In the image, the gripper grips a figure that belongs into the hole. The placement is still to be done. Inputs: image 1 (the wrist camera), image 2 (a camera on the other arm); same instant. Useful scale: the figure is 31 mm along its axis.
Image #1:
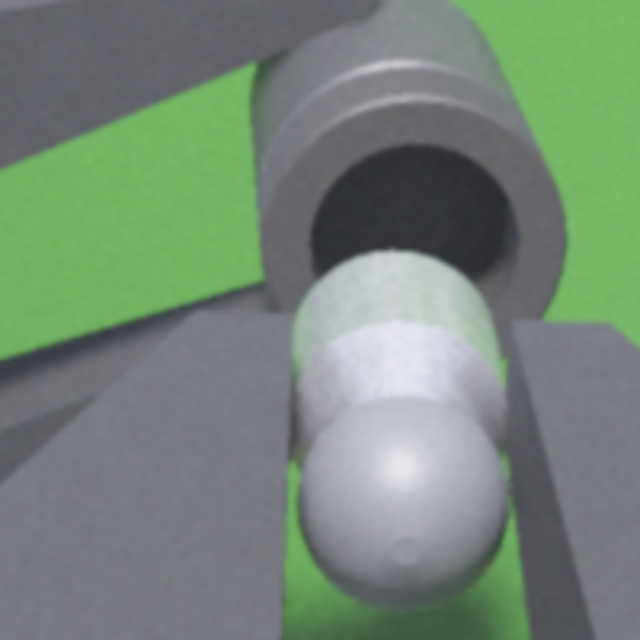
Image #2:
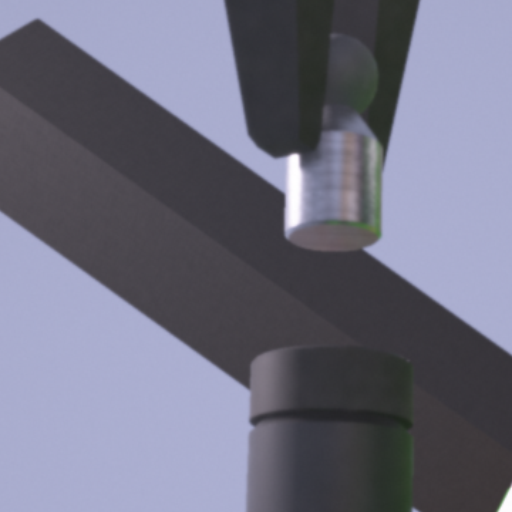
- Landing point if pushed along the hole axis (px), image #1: [374, 261]
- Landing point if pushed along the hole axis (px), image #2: [330, 359]
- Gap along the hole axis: 1.8 cm
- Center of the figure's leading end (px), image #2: [333, 238]
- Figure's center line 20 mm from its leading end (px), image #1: [401, 470]
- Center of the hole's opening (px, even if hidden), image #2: [332, 364]
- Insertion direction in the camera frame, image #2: [-0.02, 0.98, -0.21]
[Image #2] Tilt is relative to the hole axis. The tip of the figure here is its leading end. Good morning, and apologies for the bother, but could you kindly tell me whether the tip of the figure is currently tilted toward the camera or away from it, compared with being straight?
Away
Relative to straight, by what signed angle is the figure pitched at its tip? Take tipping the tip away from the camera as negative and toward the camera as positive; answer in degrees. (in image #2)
-3°
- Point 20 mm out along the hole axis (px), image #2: [335, 233]
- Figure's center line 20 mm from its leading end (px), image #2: [335, 107]
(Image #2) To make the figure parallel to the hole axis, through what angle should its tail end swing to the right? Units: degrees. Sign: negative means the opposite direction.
0
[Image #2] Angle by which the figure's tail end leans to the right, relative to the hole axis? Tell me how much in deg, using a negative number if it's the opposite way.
0
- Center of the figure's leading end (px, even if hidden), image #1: [393, 346]
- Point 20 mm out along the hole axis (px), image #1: [439, 339]
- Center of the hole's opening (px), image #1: [414, 245]
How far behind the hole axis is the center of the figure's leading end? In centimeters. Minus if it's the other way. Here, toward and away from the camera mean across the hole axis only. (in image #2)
-0.3
